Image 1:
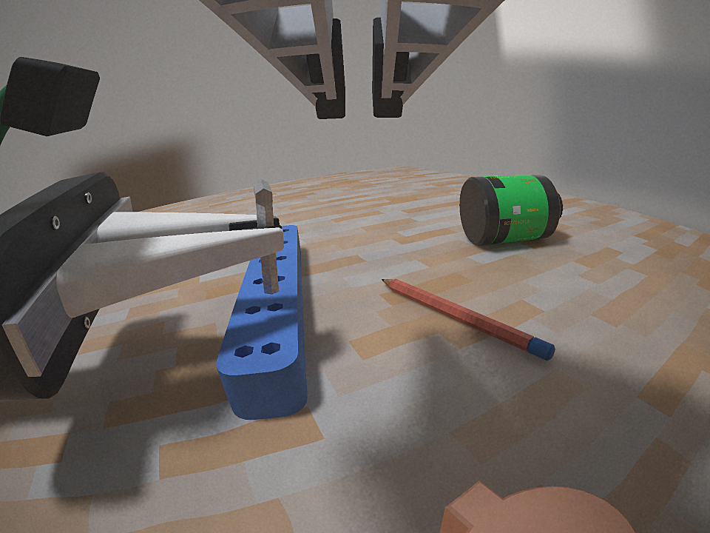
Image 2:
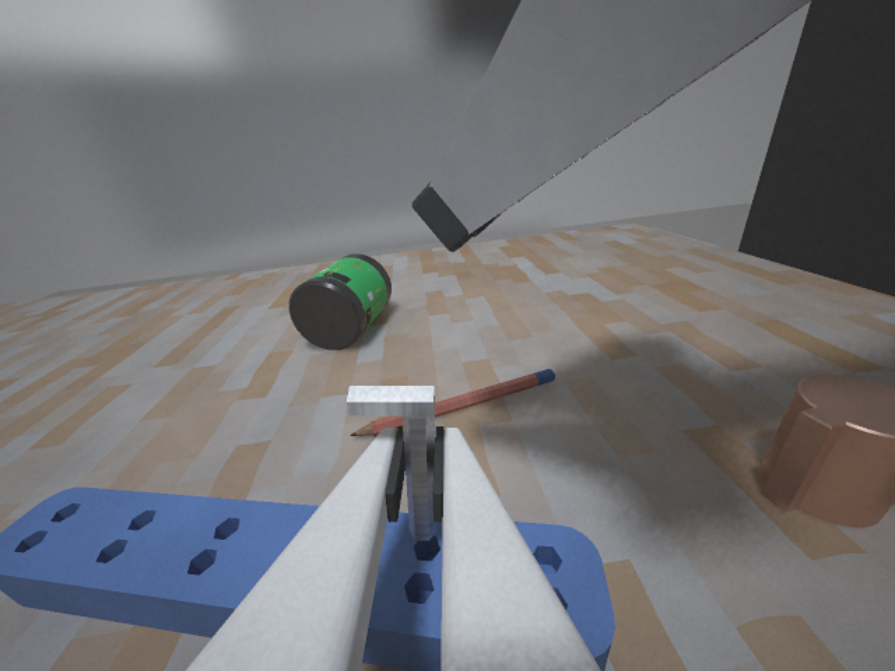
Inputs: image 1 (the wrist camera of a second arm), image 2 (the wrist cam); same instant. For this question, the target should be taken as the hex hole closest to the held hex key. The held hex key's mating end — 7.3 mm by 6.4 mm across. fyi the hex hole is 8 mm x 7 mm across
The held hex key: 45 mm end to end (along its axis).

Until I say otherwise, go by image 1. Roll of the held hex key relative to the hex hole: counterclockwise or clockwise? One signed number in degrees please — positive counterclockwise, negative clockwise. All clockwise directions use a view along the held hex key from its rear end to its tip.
9
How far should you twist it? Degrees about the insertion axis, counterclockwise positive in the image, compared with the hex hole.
-9
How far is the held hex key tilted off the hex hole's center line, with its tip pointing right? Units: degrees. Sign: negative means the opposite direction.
-4
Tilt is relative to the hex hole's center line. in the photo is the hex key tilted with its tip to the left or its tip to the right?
left
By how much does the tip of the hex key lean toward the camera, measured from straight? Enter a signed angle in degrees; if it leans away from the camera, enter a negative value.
-6°
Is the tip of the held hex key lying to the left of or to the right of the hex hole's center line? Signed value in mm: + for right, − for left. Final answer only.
-0.2
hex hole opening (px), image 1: [275, 307]
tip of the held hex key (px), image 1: [271, 290]
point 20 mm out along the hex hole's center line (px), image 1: [266, 264]
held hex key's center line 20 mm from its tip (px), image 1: [267, 247]
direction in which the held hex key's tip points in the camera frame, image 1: [-0.02, 0.90, 0.44]
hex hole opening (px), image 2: [427, 547]
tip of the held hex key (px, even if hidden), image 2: [423, 530]
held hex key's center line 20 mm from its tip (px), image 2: [420, 474]
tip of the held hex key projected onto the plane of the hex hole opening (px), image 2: [426, 548]
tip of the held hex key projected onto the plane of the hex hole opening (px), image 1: [274, 307]
